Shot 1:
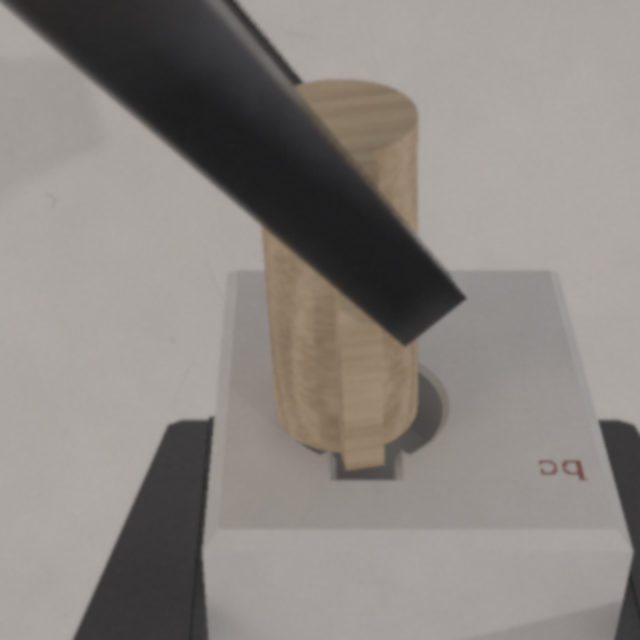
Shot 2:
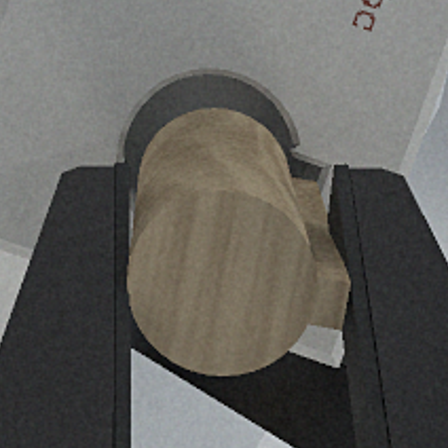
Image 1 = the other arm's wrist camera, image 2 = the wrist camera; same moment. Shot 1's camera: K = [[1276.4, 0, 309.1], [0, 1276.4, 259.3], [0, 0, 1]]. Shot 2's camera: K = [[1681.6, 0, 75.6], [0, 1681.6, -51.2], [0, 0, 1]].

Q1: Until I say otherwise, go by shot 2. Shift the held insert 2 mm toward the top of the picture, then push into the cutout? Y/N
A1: No. Tilt the held insert's back end 2° to the right, pivoting on its tip. Roll it 9° clockwise, as seen from its back end. Then make that move, and guide it straight in.

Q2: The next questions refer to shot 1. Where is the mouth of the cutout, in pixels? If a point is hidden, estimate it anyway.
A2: [363, 402]

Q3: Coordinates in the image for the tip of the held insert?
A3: [346, 403]

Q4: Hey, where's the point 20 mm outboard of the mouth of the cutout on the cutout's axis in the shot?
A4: [368, 240]

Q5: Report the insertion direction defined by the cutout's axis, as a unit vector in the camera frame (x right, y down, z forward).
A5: [0.00, 0.81, 0.58]

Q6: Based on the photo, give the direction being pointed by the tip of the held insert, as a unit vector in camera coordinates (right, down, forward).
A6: [0.05, 0.83, 0.56]

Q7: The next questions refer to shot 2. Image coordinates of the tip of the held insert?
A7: [214, 182]

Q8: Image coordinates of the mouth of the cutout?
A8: [209, 160]

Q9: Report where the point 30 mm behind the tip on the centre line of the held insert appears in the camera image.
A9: [221, 273]

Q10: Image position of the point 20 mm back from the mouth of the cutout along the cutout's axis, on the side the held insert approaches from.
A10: [221, 205]

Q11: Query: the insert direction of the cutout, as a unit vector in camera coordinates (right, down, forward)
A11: [0.03, -0.06, 1.00]

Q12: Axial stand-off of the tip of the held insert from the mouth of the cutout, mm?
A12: 1 mm

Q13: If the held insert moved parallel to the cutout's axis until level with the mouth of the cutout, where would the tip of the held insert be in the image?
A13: [213, 181]

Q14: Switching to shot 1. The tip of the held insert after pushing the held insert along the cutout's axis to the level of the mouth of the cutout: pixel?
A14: [346, 409]

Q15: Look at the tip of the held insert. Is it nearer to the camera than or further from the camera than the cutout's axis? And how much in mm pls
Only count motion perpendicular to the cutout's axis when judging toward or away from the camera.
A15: Nearer, 1 mm

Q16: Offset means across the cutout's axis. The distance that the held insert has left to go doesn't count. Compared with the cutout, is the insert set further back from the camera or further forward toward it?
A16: Further forward
